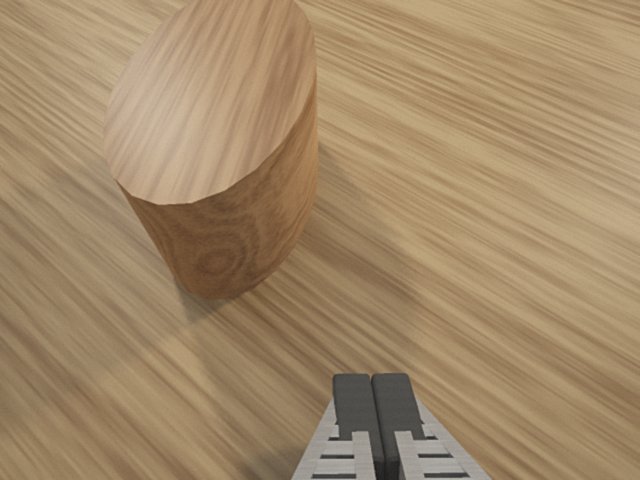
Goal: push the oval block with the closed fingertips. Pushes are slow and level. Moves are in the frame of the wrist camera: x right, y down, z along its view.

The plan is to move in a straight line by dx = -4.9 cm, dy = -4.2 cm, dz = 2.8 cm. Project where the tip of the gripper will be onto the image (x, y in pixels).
(179, 198)

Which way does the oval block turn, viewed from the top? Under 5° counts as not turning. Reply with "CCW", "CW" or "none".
CW
